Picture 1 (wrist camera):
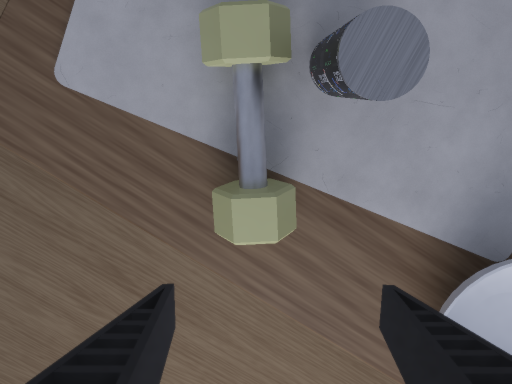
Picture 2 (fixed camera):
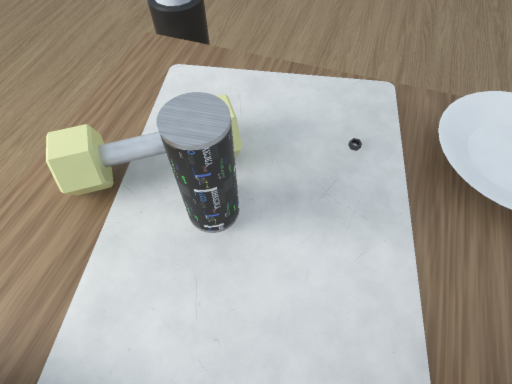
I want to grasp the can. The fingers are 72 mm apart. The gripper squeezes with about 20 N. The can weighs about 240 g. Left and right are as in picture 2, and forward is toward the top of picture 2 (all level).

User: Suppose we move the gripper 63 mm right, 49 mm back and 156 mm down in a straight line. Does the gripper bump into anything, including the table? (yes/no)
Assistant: no
